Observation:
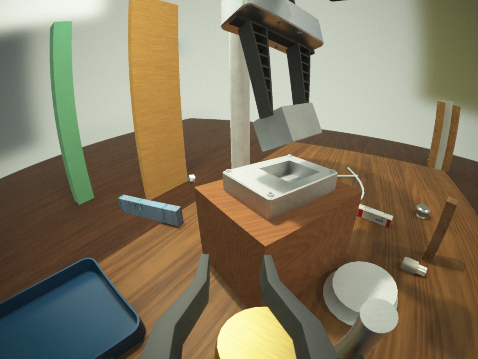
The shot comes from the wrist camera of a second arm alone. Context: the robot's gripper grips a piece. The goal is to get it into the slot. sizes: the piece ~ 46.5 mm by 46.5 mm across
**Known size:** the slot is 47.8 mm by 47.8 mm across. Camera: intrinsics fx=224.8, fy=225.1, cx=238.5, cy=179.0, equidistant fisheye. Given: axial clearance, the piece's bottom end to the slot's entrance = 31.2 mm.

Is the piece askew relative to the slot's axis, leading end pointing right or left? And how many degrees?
Right, 20.9°

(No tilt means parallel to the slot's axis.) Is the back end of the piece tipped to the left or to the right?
left

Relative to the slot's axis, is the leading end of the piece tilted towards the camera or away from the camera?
Towards

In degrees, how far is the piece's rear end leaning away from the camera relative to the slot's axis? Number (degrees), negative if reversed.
13.4

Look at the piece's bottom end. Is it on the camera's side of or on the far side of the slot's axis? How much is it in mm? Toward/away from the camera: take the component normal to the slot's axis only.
Can't tell exactly from this view: somewhere between 11.0 mm to the camera's side and 3.0 mm to the far side. A closer look or another angle would help.

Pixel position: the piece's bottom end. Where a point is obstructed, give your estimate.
(292, 142)

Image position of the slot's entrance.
(289, 170)

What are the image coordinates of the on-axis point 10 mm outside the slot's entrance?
(290, 161)

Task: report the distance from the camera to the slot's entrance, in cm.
24.4 cm

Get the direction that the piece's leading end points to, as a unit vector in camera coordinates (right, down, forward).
[0.31, 0.95, 0.09]

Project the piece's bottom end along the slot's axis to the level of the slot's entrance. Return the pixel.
(290, 170)

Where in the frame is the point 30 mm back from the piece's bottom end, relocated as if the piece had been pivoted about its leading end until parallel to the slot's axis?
(293, 113)
